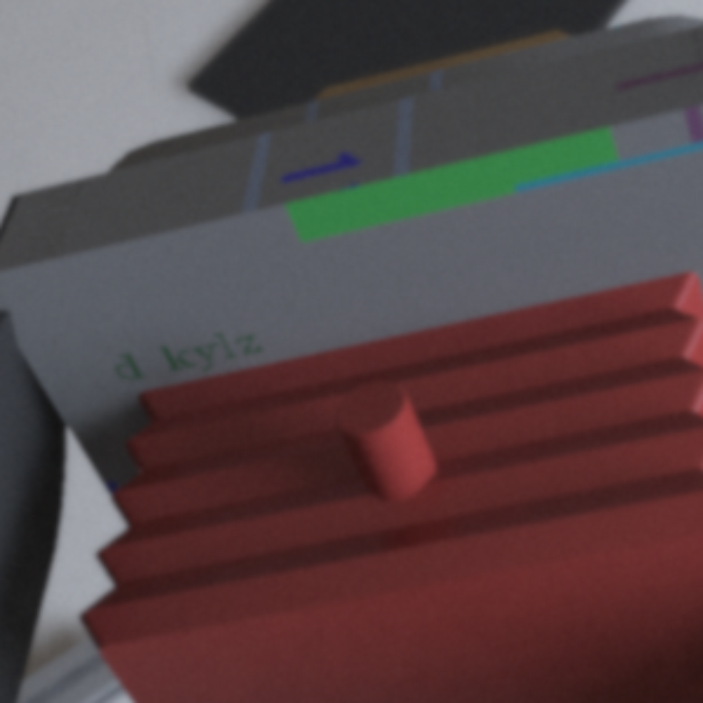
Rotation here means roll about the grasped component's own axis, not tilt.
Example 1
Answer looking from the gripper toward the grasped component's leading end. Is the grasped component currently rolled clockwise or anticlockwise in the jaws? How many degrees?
Anticlockwise, 16.2 deg

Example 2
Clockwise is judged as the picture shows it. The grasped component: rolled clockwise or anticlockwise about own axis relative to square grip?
Anticlockwise

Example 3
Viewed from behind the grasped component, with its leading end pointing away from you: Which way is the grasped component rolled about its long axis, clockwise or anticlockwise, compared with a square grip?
Anticlockwise

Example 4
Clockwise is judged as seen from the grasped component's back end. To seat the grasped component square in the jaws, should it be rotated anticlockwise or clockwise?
Clockwise
